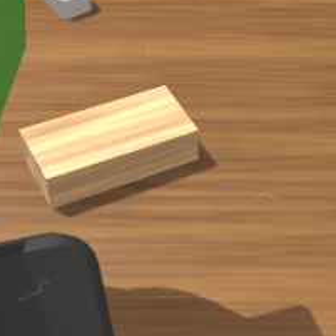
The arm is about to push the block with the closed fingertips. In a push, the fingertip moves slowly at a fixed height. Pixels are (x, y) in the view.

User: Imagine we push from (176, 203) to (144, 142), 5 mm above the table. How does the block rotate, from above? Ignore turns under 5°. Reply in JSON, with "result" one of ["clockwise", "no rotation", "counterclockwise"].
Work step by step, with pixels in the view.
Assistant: In the view, it goes mostly up.
The center of mass is at (110, 144). Projected to the push's height, it's at (110, 149).
The push's line passes right of the center of mass.
Pushing up, right of the center of mass, turns it counterclockwise.
Answer: {"result": "counterclockwise"}
